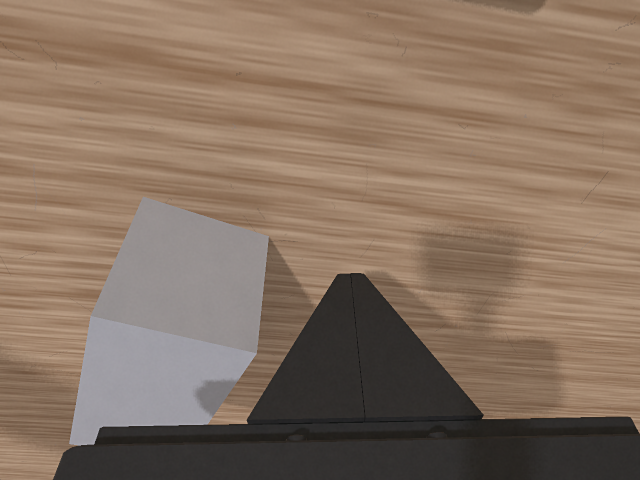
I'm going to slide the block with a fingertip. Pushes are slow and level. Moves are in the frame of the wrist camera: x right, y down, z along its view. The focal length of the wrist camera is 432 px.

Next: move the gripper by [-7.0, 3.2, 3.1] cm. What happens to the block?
It slides, and turns counterclockwise by about 25° (seen from above).

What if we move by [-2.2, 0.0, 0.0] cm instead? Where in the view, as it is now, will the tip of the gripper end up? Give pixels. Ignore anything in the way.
[288, 277]

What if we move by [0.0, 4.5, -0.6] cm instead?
[351, 410]

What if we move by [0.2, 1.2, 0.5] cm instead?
[354, 308]

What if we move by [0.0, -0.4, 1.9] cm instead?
[346, 262]

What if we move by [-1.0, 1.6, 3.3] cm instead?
[320, 307]

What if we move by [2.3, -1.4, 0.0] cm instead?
[413, 238]

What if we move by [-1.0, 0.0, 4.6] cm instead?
[320, 268]
